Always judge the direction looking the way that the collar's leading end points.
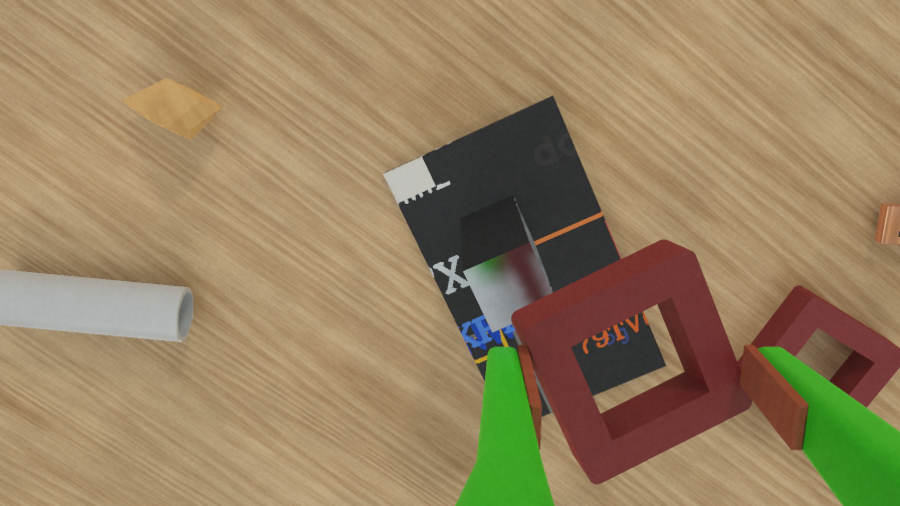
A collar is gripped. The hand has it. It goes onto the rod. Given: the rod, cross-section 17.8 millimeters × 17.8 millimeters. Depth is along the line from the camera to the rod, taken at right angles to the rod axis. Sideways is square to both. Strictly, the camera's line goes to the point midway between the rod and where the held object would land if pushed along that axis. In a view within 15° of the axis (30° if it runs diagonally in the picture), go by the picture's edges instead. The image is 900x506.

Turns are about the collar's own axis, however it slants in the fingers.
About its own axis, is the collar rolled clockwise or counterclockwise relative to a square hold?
counterclockwise

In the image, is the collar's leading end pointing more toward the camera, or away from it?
away
